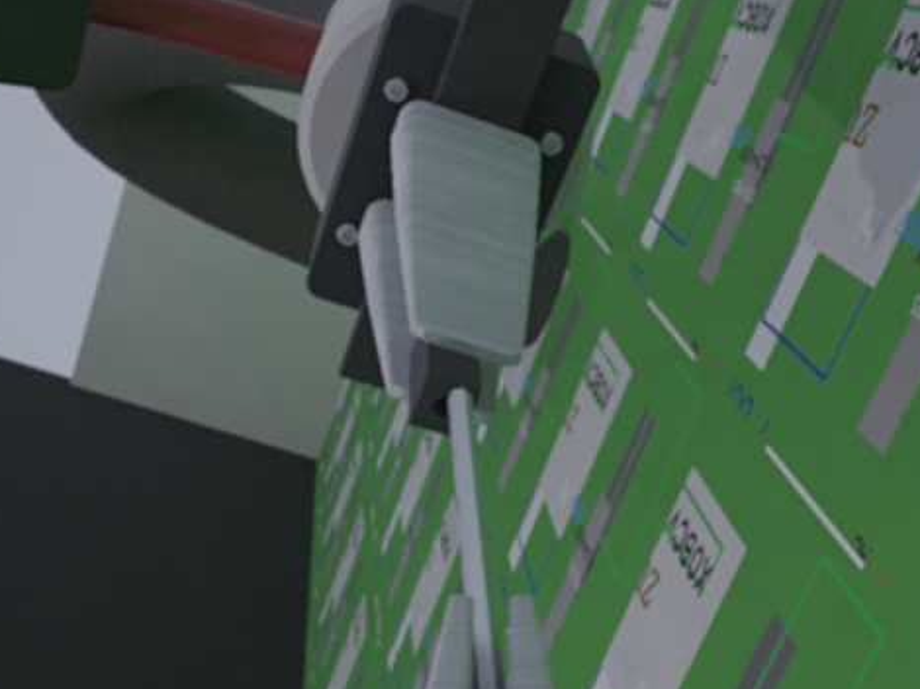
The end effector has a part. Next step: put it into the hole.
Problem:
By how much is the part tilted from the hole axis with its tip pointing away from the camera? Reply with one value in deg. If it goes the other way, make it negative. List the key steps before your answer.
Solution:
If it were straight, the part would be seen about 28° from end-on
It's seen about 30° from end-on
Its tail end leans 30 - 28 = 2° away from the camera, so its tip points toward the camera
So: -2

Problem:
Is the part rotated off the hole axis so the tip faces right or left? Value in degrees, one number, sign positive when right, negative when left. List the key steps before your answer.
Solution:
Tip at (459, 397)
50 mm back along its center line: (481, 614)
If it were straight, that would be at (468, 606)
The difference has a component of 12.8 px right
At about 8.78 px/mm, that's 12.8 / 8.78 = 1.5 mm
Its tail end leans asin(1.5 / 50) = 2° that way, so its tip points left
So: -2

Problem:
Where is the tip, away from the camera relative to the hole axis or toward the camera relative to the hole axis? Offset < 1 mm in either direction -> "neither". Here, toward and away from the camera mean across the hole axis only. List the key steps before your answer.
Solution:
Tip at (459, 397), hole at (444, 407)
Gap along the axis ≈ 4.7 mm
Pushed straight in, it lands at (459, 382)
Its miss has a component of 24.6 px toward the camera
Scale that way ≈ 5.85 px/mm
Offset = 24.6 / 5.85 = 4.2 mm
So: toward
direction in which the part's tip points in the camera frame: [-0.04, -0.53, 0.85]
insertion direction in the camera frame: [-0.01, -0.51, 0.86]
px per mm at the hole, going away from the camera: 5.8
